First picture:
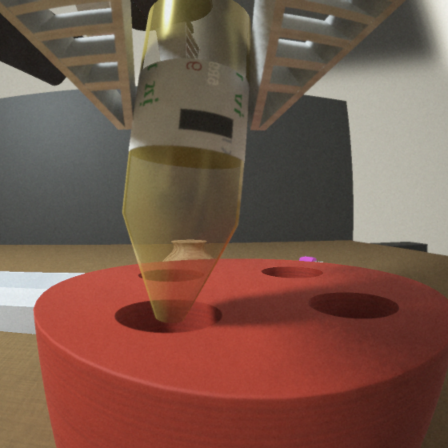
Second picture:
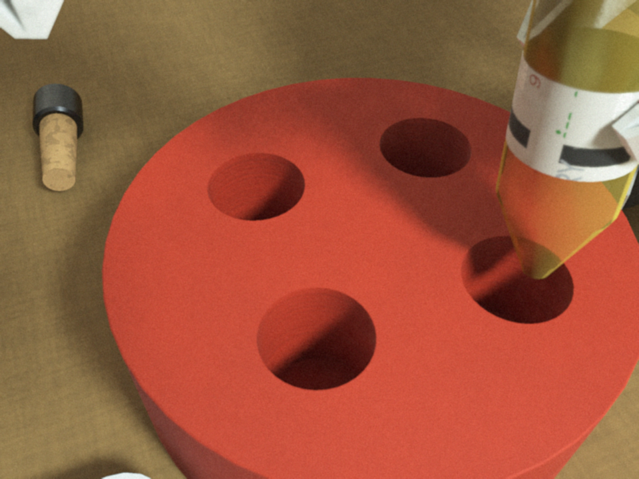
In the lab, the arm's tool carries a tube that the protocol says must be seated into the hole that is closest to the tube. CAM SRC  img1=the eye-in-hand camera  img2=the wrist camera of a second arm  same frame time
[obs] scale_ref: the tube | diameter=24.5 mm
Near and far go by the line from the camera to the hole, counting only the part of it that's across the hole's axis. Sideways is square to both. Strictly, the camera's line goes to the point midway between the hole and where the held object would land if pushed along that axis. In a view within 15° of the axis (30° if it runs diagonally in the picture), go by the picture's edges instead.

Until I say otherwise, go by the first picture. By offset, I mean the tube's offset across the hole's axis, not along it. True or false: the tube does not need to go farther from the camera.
False
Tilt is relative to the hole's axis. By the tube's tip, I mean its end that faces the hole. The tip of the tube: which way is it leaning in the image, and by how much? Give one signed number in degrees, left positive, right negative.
6°
